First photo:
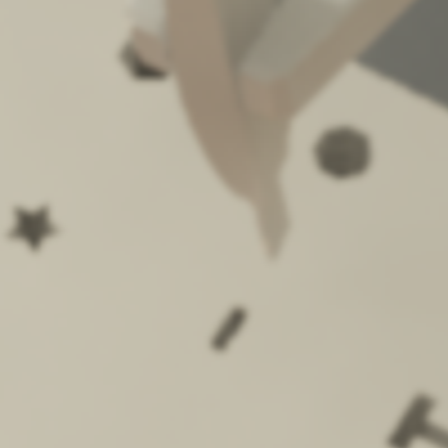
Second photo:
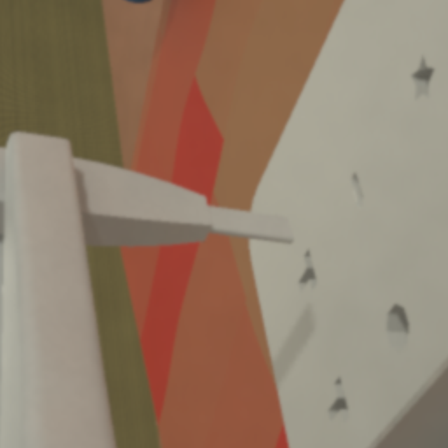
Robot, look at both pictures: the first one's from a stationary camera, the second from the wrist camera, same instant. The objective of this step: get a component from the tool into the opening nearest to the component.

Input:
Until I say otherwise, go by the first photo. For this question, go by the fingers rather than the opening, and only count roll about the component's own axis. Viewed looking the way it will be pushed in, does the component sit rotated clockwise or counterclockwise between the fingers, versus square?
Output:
counterclockwise
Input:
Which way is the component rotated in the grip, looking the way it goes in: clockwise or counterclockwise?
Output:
counterclockwise
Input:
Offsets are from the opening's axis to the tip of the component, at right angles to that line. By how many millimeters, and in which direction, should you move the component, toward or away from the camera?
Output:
3 mm toward the camera
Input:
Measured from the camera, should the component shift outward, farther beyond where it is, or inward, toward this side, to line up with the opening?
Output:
Inward
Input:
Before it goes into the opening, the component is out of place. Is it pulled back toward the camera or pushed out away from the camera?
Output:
Pushed out
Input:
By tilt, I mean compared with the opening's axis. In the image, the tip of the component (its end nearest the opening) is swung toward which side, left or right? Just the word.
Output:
right
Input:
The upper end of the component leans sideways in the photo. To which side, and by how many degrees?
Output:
Left, 6.7°
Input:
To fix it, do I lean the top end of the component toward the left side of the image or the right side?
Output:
Right side
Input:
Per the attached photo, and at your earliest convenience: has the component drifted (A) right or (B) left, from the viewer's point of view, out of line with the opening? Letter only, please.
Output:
A
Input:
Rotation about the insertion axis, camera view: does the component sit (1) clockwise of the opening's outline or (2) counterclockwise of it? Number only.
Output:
2
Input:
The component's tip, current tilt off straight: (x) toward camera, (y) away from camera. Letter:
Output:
x
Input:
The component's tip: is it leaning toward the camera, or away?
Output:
toward
